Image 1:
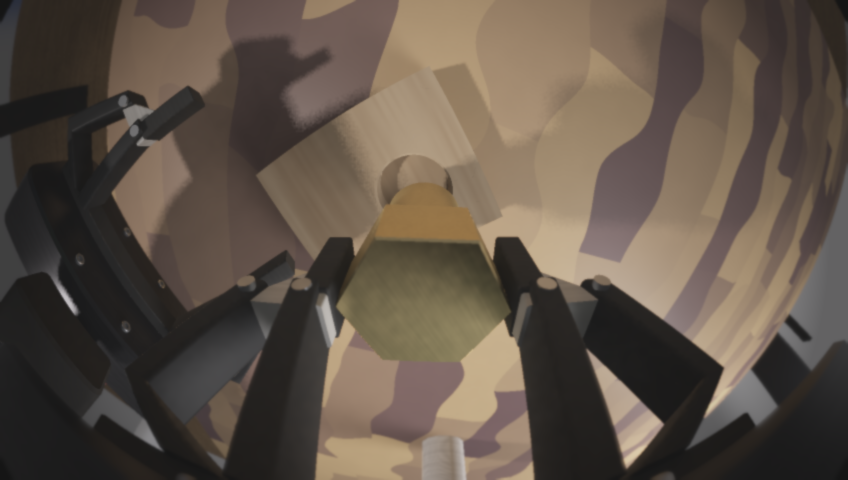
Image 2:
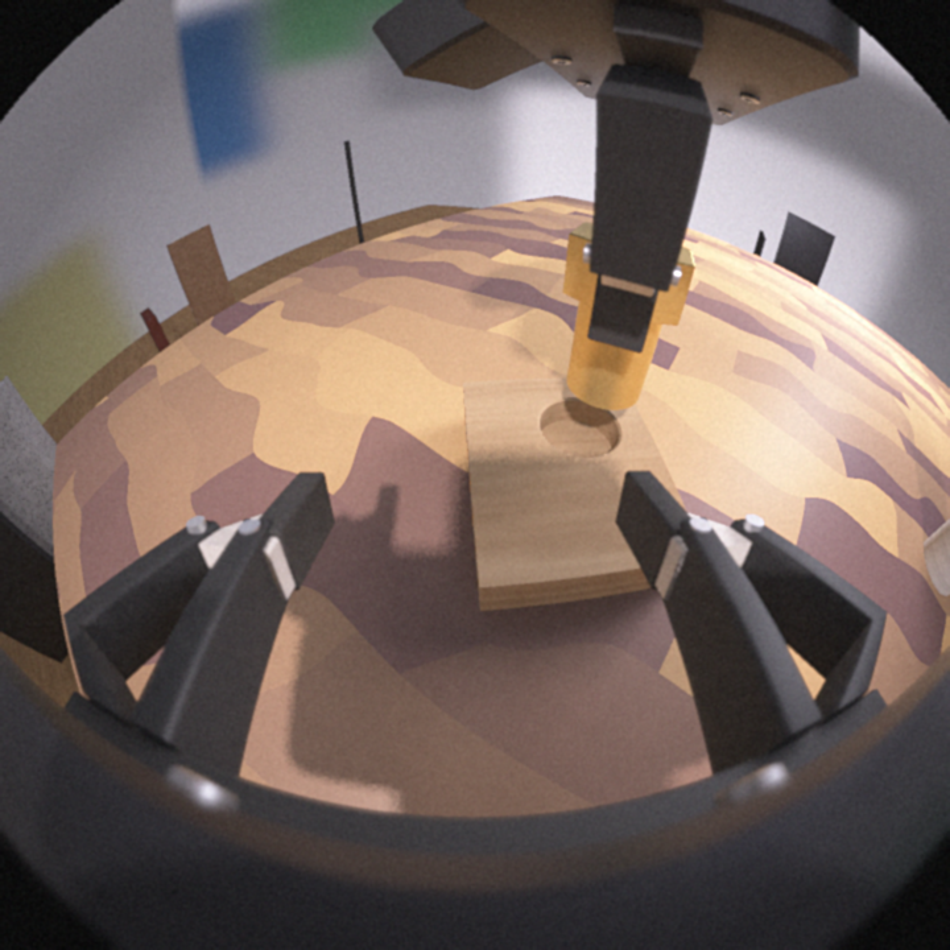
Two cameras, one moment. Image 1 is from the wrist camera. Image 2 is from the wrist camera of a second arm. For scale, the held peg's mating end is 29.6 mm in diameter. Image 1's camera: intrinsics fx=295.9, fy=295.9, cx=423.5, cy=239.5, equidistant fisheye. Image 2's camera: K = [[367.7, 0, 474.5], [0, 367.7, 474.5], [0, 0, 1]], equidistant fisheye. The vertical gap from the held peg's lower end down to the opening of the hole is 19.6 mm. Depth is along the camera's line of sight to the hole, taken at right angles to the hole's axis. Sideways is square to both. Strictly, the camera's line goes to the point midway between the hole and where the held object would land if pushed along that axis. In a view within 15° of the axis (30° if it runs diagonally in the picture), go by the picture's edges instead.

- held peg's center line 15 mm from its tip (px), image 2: (611, 353)
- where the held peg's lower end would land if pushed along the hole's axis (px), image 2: (593, 421)
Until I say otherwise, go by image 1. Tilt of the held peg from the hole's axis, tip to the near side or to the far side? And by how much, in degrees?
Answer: 0.0°
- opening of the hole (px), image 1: (413, 191)
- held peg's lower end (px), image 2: (603, 385)
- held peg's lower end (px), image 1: (423, 217)
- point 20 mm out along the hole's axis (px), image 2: (589, 387)
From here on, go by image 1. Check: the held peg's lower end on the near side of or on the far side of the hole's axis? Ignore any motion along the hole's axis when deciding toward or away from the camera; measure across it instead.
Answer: far side
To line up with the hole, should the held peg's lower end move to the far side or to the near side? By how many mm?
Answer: near side, 4.7 mm
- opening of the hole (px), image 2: (580, 425)
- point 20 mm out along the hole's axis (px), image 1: (412, 206)
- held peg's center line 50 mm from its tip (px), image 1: (424, 290)
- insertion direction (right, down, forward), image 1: [0.00, -0.44, 0.90]
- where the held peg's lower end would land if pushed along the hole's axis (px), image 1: (423, 201)
